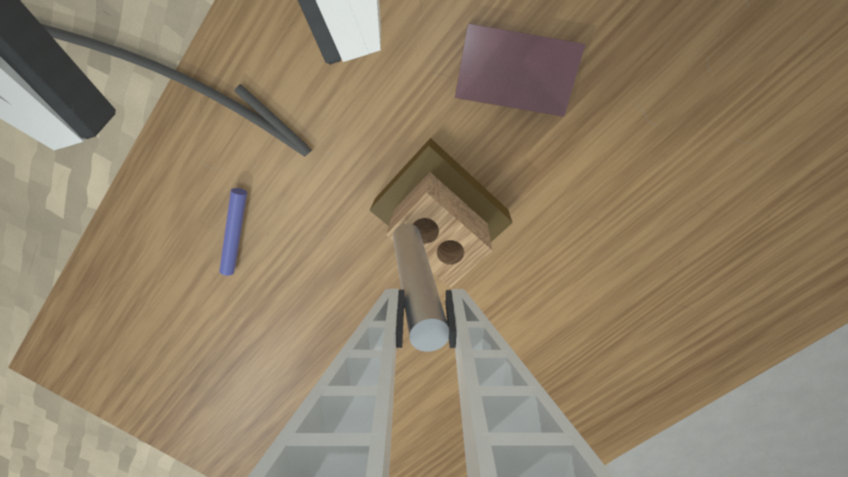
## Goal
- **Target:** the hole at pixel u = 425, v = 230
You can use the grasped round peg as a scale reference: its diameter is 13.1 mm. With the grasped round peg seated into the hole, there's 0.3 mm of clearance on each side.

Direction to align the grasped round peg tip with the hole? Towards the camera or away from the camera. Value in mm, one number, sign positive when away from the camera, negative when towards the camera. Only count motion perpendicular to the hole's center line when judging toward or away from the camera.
-1.8
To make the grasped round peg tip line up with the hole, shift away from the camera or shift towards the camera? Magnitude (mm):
1.8 mm towards
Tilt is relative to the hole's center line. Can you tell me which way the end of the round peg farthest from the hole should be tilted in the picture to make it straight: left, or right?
Left
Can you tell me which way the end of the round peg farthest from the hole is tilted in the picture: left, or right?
Right
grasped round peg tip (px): x=406, y=236
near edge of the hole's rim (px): x=427, y=218
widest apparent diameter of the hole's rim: 28 px
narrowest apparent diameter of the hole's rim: 26 px
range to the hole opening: 20.8 cm
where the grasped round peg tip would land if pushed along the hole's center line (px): x=407, y=231
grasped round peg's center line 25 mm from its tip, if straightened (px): x=401, y=261
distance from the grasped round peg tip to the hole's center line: 8.4 mm
